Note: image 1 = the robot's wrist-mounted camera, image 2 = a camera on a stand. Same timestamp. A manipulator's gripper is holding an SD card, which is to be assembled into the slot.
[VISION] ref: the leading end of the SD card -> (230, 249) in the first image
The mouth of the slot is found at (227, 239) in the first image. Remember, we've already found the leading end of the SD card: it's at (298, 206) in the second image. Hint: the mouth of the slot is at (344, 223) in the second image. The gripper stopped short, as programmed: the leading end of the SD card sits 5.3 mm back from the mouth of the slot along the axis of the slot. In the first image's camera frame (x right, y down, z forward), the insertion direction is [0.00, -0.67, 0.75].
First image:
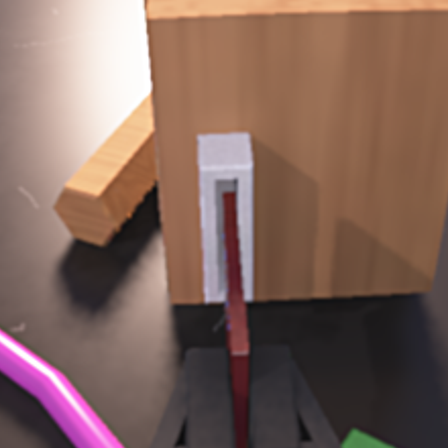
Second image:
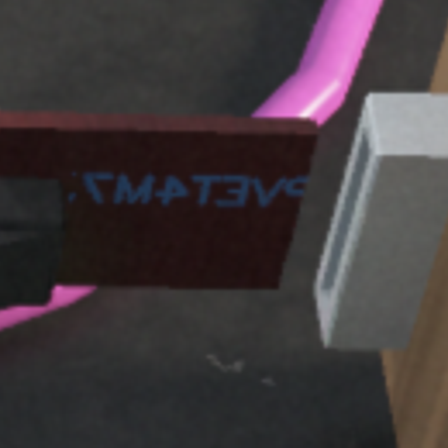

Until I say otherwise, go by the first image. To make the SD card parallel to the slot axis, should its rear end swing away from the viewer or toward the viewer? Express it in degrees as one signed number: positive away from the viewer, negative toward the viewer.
0

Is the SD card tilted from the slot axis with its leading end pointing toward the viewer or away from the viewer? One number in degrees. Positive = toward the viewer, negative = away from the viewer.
0

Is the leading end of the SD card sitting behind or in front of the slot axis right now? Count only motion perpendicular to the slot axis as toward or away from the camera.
in front

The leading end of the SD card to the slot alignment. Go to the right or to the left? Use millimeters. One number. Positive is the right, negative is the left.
-0.3

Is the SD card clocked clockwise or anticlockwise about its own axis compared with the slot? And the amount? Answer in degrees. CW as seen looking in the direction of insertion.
0°
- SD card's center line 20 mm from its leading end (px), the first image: (236, 343)
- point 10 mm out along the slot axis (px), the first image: (230, 282)
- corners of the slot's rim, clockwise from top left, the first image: (214, 179), (238, 178), (239, 293), (218, 293)
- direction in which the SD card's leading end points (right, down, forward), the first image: [0.00, -0.67, 0.74]
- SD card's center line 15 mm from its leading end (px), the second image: (151, 203)
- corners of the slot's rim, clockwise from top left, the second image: (365, 124), (370, 152), (324, 317), (319, 289)
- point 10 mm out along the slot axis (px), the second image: (247, 221)
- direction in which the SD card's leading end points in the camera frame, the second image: [0.99, 0.02, 0.13]
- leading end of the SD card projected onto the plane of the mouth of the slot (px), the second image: (349, 207)
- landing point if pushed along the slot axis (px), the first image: (228, 227)

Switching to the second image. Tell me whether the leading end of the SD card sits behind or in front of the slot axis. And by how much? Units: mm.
in front, 2.2 mm

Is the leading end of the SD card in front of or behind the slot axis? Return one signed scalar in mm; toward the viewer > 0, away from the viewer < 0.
2.2
